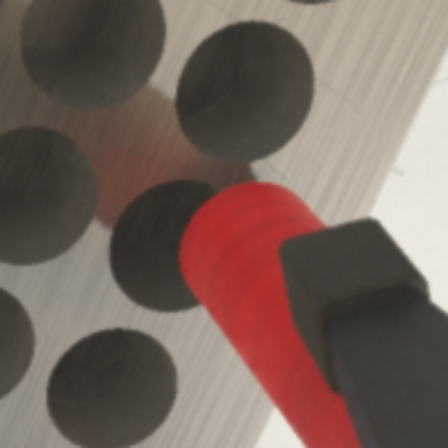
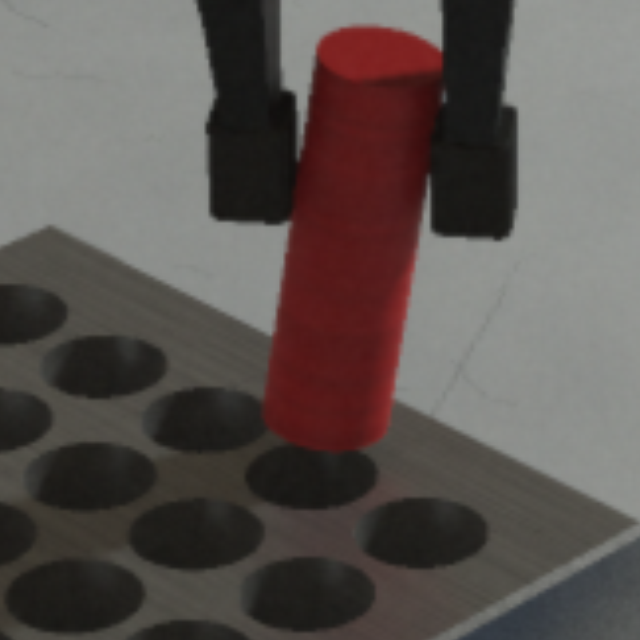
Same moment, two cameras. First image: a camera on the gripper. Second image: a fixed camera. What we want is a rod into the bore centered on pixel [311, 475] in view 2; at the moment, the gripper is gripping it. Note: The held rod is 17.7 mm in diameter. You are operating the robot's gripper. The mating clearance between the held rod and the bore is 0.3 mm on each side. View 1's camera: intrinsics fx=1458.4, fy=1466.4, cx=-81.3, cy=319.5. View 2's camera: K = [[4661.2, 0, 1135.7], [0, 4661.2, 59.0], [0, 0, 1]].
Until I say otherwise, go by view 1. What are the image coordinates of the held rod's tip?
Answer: [246, 245]
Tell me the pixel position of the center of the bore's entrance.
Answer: [176, 247]
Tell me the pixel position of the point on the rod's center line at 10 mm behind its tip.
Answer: [276, 281]
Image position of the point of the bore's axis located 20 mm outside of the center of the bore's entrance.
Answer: [228, 302]
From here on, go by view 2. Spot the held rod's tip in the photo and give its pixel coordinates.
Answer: [325, 417]
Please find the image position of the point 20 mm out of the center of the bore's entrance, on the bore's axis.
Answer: [311, 350]
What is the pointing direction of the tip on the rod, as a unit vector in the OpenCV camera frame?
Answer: [-0.21, 0.88, 0.43]
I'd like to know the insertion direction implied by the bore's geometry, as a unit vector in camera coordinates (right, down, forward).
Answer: [-0.08, 0.90, 0.44]
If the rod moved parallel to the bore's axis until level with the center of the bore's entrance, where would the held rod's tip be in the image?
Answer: [325, 447]
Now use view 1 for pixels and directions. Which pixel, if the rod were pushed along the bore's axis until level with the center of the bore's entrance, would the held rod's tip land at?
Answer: [233, 233]
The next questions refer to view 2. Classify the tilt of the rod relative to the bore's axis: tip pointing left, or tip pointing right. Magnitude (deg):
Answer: Left, 8°
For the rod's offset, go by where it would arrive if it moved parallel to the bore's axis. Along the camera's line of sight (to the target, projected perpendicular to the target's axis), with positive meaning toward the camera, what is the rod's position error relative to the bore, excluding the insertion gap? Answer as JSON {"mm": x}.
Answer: {"mm": -8}
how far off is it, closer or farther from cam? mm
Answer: farther, 8 mm
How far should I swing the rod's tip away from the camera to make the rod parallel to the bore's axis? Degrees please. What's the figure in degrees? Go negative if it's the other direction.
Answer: -1
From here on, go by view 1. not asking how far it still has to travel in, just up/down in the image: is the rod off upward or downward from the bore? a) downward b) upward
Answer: b
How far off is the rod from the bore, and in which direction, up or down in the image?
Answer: 2 mm up
